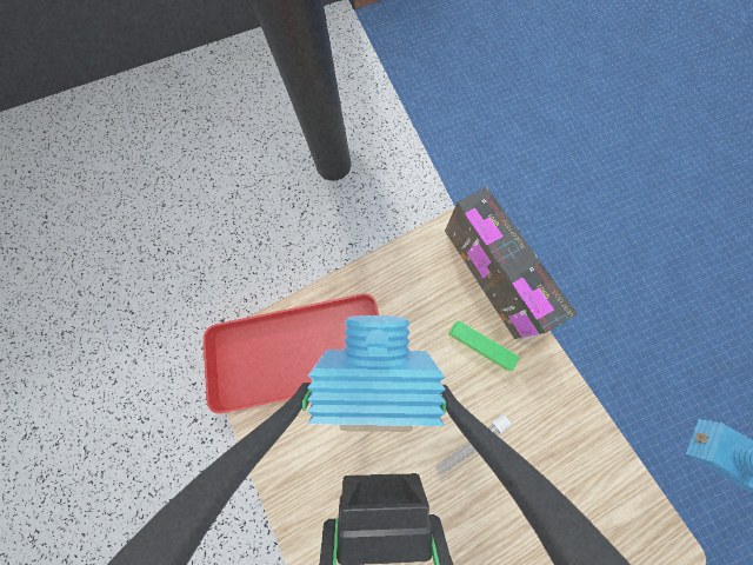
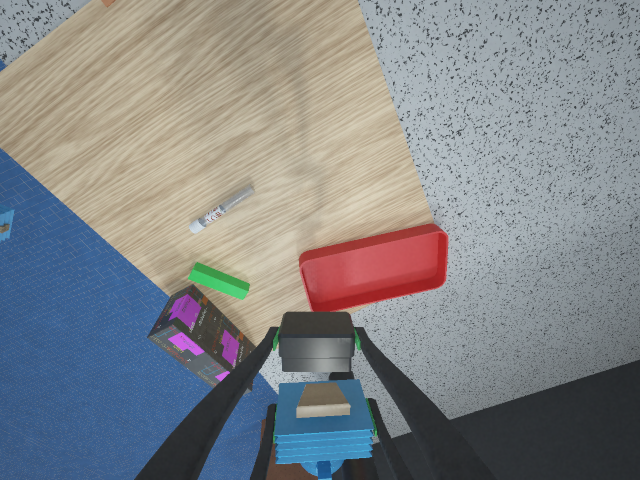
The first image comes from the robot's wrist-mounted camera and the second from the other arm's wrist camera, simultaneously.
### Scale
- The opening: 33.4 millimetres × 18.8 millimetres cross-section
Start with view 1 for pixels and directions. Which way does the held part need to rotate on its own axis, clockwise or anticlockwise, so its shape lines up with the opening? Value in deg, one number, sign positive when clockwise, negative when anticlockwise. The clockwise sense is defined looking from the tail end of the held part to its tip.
-4
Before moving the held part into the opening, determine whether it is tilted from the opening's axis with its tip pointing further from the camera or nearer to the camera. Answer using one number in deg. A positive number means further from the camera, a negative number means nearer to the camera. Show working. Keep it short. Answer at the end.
If it were straight, the held part would be seen about 65° from end-on
It's seen about 65° from end-on
Its tail end leans 65 - 65 = 0°
Final answer: 0
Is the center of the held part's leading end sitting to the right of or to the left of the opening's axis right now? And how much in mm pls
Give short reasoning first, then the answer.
Tip at (375, 422), opening at (383, 489)
Gap along the axis ≈ 29.8 mm
Pushed straight in, it lands at (374, 483)
Its miss has a component of 8.5 px to the left
Scale that way ≈ 2.09 px/mm
Offset = 8.5 / 2.09 = 4.1 mm
Final answer: left, 4.1 mm
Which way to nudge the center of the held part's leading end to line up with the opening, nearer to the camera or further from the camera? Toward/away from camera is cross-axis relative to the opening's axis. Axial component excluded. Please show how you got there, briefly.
View 1: tip at (375, 422), opening at (383, 489)
View 2: tip at (322, 393), opening at (316, 358)
Let g be the gap along the axis, d the offset away from view 1's camera, and s the offset to the right in view 1
s ≈ -4.1 mm
In view 1 it looks 27.0 mm out along the axis: 0.83 g + 0.56 d + 0.01 s = 27.0
In view 2 it looks 20.8 mm out along the axis: 0.8 g - 0.6 d + 0.05 s = 20.8
Solving: g = 29.6 mm, d = 4.4 mm
Final answer: nearer
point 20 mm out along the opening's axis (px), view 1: (383, 447)
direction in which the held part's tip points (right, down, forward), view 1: [-0.01, 1.00, 0.01]
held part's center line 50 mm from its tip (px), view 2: (321, 454)
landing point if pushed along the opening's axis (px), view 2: (322, 352)
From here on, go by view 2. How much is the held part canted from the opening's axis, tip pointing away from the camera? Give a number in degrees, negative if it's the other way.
0
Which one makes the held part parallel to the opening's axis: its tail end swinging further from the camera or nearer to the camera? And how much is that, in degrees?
0 degrees
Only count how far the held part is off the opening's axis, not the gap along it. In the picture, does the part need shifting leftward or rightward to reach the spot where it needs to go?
It needs shifting leftward.
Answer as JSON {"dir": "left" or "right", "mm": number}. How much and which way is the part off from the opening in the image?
{"dir": "right", "mm": 3.6}
